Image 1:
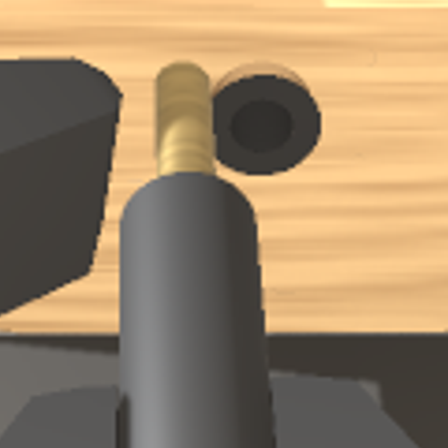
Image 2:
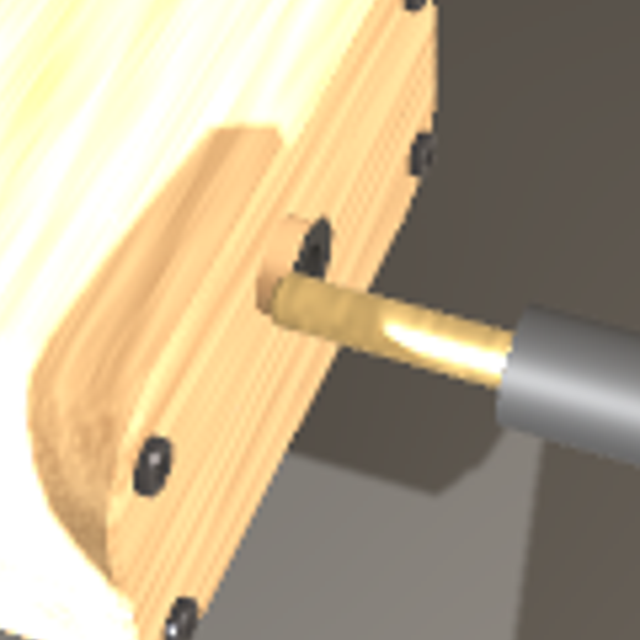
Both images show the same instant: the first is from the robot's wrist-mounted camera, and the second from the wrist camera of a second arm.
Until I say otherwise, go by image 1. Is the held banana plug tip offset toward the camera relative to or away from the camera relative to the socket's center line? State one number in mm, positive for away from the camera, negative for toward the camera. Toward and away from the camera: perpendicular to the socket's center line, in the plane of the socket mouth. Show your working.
Image 1: tip at x=182, y=81, socket at x=261, y=126
Image 2: tip at x=276, y=297, socket at x=309, y=273
Let g be the gap along the axis, d the offset away from image 1's camera, and s the offset to the right in image 1
s ≈ -5.5 mm
In image 1 it looks -3.7 mm out along the axis: 0.55 g + 0.84 d + 0.03 s = -3.7
In image 2 it looks -1.8 mm out along the axis: 0.96 g + 0.24 d + 0.16 s = -1.8
Solving: g = 0.1 mm, d = -4.3 mm
Answer: -4.3
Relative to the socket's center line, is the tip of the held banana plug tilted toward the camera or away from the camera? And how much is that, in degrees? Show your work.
If it were straight, the held banana plug would be seen about 32° from end-on
It's seen about 32° from end-on
Its rear end leans 32 - 32 = 0°
Answer: 0°
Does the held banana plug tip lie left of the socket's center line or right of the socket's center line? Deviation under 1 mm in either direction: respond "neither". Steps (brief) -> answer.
Tip at x=182, y=81, socket at x=261, y=126
Gap along the axis ≈ 0.1 mm
Pushed straight in, it lands at x=182, y=80
Its miss has a component of 76.2 px left
Scale that way ≈ 13.93 px/mm
Offset = 76.2 / 13.93 = 5.5 mm
Answer: Left
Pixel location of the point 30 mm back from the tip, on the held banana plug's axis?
x=192, y=344
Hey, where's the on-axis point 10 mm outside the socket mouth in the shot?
x=268, y=205
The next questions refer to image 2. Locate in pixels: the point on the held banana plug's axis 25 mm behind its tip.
x=614, y=391
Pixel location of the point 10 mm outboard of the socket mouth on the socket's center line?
x=436, y=308
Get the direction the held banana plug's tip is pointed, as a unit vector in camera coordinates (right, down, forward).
[-0.94, -0.24, 0.23]
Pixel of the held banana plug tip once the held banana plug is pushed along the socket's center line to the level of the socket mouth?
x=274, y=296
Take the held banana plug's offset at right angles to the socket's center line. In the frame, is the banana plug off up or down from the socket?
down
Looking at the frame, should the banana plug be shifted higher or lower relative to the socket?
Higher
